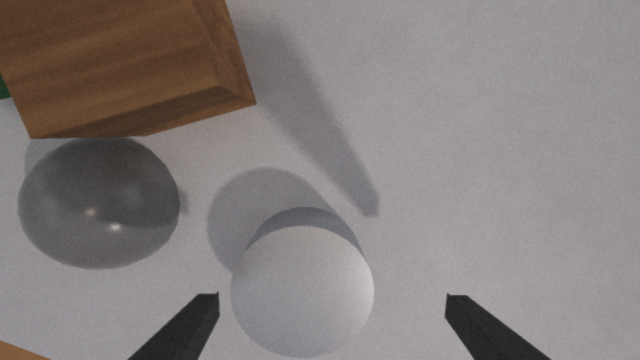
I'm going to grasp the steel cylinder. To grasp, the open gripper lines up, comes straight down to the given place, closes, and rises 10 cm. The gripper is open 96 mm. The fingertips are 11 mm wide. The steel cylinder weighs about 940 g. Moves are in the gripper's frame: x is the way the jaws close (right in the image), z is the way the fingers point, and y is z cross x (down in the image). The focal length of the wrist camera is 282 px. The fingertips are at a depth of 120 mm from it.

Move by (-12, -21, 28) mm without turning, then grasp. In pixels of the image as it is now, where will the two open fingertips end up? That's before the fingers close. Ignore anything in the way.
(212, 232) and (401, 234)

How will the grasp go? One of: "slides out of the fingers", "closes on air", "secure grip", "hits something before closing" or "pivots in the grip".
slides out of the fingers
